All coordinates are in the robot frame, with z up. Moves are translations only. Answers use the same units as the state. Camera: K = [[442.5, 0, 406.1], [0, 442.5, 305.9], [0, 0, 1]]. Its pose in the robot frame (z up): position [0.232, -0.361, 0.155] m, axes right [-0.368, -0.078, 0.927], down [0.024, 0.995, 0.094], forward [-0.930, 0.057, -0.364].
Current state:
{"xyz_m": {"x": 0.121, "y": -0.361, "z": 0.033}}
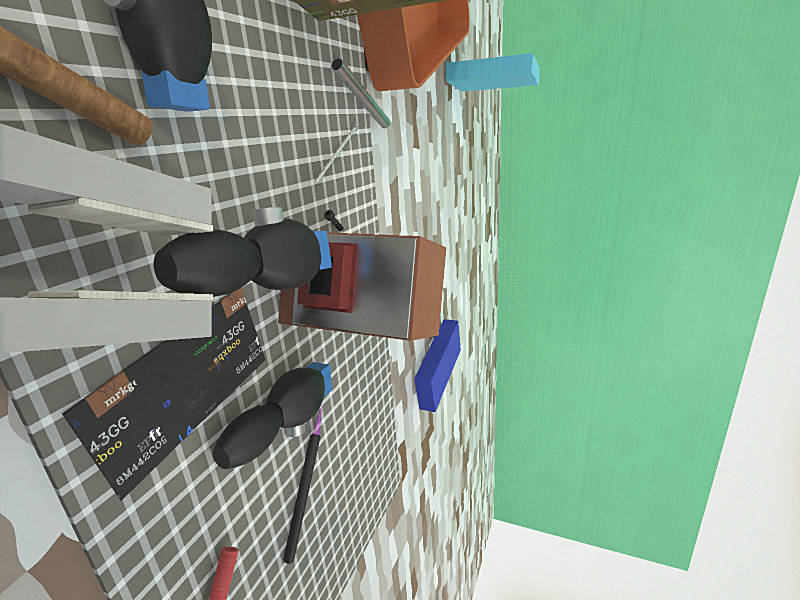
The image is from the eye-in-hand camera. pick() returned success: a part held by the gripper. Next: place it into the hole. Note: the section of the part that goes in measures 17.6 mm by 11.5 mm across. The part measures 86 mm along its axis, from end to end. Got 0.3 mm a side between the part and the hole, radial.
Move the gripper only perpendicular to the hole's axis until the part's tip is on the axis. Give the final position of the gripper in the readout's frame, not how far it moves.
{"x": 0.121, "y": -0.349, "z": 0.031}
